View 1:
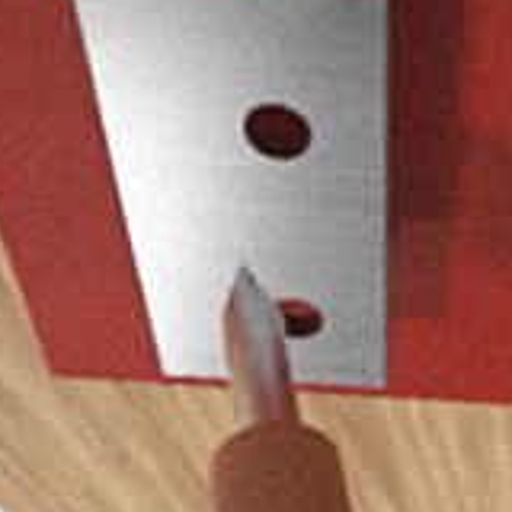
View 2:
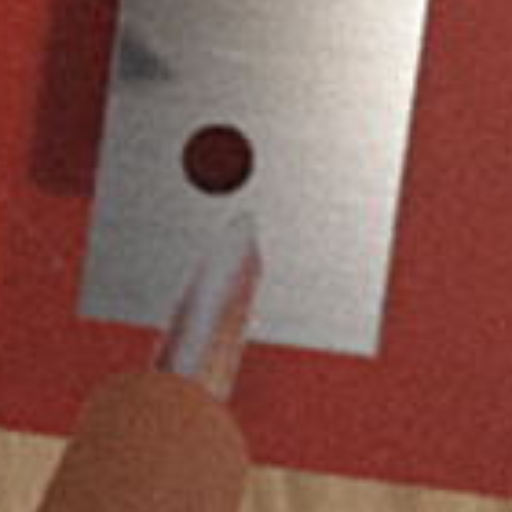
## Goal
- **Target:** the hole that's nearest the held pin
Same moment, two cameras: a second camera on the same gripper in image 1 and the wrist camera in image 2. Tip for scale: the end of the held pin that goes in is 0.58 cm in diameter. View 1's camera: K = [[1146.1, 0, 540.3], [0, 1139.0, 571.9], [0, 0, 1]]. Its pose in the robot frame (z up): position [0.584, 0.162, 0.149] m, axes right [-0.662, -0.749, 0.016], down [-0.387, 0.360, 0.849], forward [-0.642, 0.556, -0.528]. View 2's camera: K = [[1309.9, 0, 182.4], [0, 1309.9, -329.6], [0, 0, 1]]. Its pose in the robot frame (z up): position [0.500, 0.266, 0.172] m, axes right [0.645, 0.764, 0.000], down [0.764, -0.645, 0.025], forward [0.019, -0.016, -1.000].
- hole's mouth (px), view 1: (277, 132)
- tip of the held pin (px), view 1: (243, 266)
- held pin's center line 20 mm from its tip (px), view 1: (264, 397)
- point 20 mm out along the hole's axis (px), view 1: (256, 262)
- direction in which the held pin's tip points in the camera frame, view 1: [-0.25, -0.76, 0.60]
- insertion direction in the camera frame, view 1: [-0.02, -0.85, 0.53]
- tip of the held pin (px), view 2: (248, 214)
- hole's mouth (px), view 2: (218, 159)
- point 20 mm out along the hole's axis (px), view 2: (224, 254)
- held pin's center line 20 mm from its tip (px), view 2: (195, 360)
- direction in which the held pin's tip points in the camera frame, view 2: [0.24, -0.12, 0.96]
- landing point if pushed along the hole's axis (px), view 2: (239, 135)
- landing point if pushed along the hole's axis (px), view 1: (262, 152)
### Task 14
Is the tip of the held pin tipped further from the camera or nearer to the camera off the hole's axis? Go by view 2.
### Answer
nearer
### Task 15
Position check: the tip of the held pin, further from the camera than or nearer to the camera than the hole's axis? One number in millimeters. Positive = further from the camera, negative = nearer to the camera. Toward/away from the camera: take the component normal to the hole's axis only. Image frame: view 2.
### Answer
-2.3
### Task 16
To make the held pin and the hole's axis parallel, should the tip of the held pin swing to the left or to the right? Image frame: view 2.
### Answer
left
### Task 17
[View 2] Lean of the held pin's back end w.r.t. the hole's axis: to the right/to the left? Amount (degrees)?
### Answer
left, 14°
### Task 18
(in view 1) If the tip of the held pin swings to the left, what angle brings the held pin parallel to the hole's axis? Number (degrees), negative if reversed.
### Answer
-11
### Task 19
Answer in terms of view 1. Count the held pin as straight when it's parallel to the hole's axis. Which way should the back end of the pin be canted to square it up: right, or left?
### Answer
It should be canted left.
